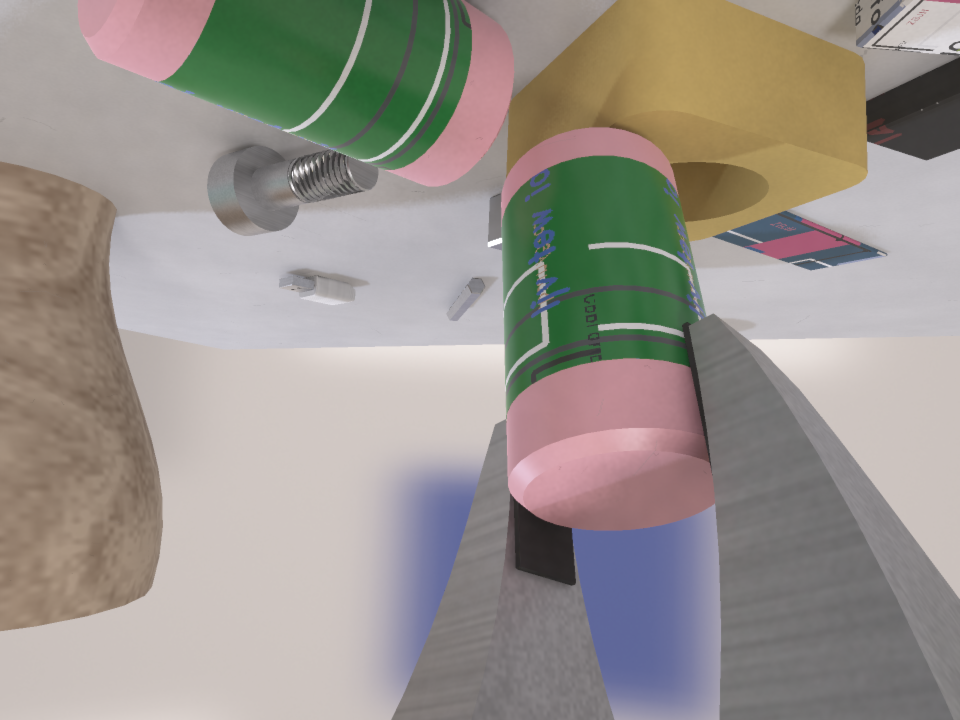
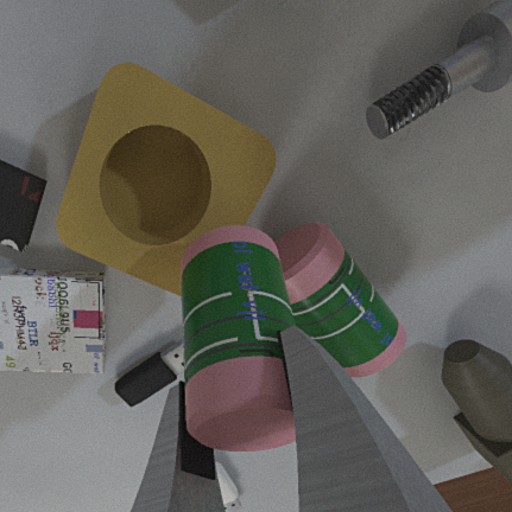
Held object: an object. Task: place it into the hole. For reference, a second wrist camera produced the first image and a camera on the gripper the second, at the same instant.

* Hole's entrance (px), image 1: [679, 195]
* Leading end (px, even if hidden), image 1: [585, 191]
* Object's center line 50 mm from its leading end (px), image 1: [615, 431]
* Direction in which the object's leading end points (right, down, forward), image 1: [0.00, -0.83, 0.56]
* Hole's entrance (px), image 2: [155, 189]
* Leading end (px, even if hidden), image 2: [228, 260]
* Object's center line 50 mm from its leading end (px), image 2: [246, 396]
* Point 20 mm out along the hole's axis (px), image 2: [158, 198]
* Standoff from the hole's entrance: 8 mm
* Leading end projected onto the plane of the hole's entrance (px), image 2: [223, 253]
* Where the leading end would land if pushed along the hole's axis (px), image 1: [586, 149]
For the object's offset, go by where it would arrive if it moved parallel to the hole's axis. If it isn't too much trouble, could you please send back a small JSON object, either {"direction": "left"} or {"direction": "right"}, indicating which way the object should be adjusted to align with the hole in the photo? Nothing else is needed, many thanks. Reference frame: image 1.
{"direction": "right"}
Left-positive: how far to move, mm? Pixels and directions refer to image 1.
-18 mm
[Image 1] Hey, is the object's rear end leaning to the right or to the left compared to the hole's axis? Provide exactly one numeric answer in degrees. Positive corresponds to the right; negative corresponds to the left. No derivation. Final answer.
8
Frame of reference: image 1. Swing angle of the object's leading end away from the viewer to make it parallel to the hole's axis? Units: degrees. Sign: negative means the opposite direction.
-26
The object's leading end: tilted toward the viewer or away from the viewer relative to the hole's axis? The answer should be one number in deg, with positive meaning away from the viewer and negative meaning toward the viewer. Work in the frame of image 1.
26
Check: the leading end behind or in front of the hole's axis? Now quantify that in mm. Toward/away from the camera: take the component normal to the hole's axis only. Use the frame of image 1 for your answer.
In front, 25 mm
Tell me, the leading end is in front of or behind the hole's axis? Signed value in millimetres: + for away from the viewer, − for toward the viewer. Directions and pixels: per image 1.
-25
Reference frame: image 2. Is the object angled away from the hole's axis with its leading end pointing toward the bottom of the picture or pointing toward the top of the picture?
Up
